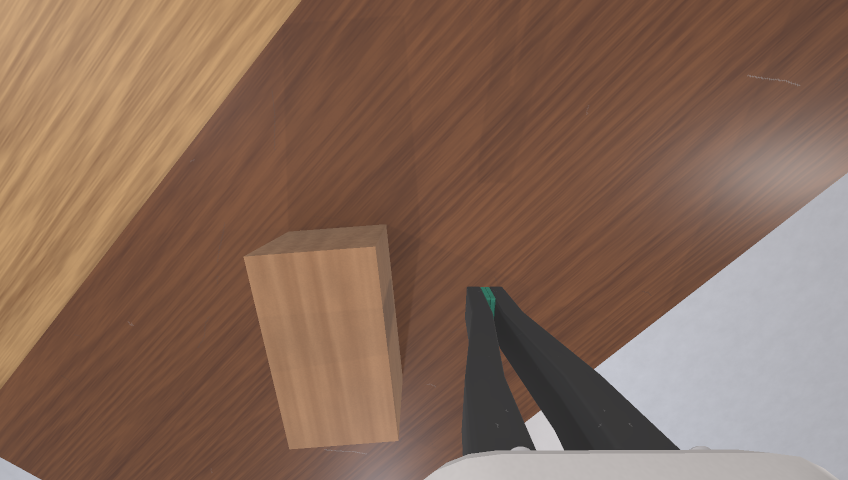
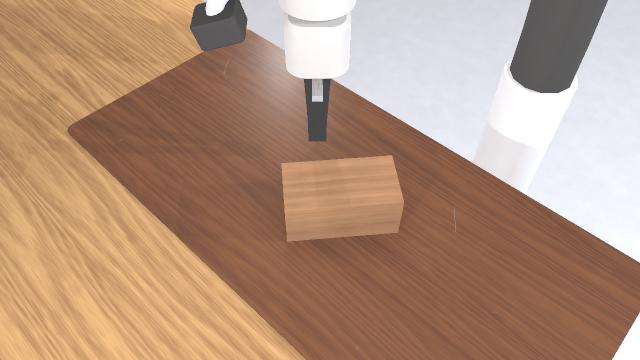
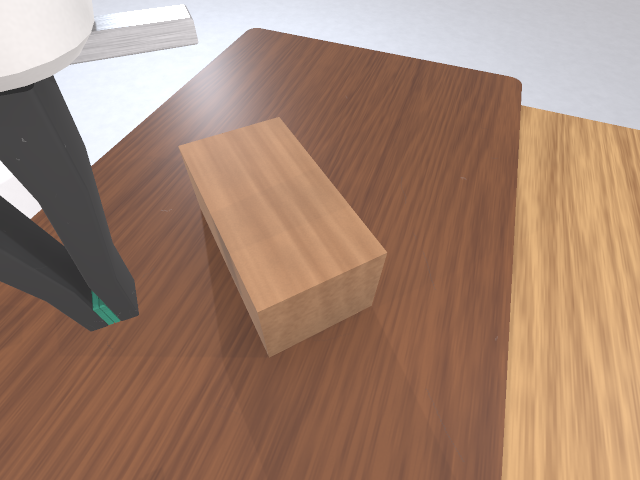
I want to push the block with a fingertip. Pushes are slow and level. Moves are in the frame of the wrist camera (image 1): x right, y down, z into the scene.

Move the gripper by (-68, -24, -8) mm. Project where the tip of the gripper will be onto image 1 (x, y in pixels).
(353, 258)

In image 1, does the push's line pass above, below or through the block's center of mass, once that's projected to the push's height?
Above it

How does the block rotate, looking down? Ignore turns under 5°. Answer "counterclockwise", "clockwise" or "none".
counterclockwise

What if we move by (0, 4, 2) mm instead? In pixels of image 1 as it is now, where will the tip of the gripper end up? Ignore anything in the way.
(482, 310)

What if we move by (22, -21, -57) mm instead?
(578, 278)

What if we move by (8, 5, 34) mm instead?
(486, 299)

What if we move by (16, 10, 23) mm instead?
(501, 312)

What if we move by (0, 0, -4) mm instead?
(485, 304)

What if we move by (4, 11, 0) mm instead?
(491, 323)
